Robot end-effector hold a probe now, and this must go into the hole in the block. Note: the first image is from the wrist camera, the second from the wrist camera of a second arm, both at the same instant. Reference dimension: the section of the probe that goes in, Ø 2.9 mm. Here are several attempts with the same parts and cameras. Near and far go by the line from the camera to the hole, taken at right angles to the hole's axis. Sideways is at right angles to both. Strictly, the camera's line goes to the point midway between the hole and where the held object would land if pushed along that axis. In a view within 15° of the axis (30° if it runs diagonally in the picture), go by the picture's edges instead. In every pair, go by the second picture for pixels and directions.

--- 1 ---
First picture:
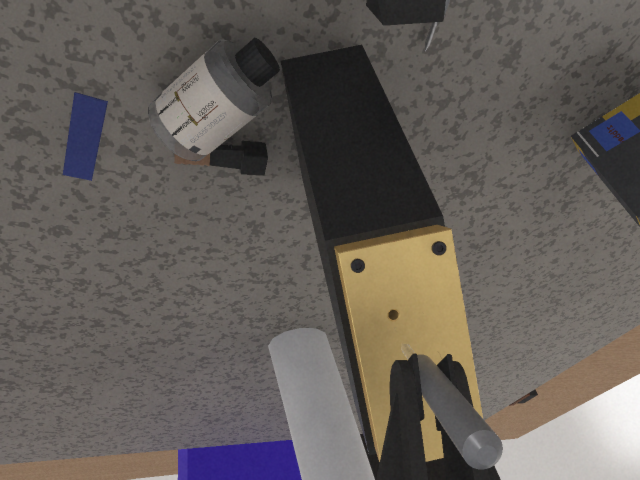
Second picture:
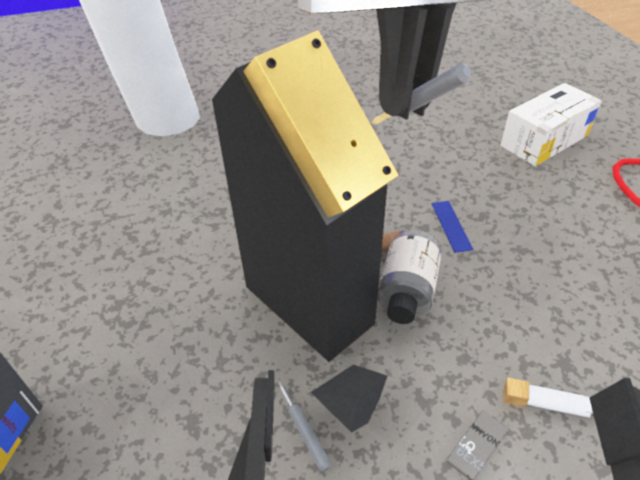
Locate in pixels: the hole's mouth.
(354, 143)

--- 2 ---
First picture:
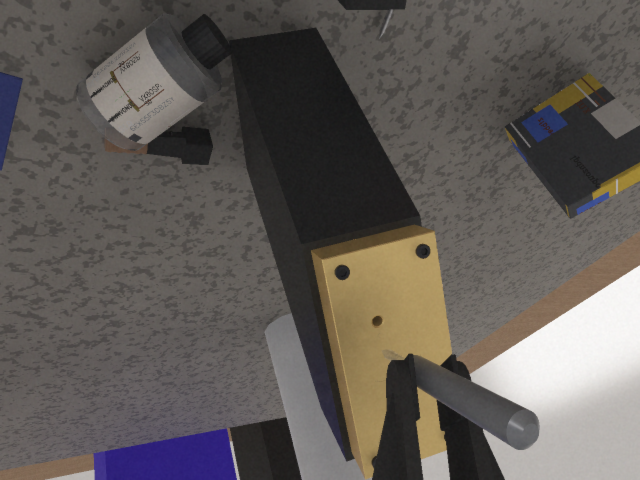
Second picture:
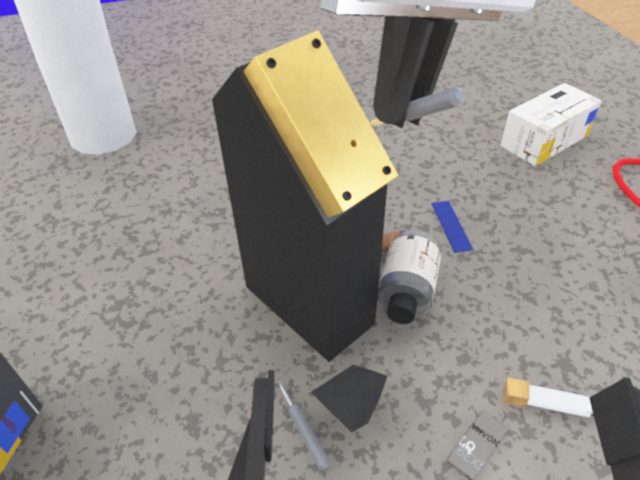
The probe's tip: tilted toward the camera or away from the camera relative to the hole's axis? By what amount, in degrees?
Away, 5 degrees
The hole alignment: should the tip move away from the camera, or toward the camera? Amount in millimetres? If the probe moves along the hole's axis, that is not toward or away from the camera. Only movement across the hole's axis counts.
Toward, 4.0 mm
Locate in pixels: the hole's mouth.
(354, 143)
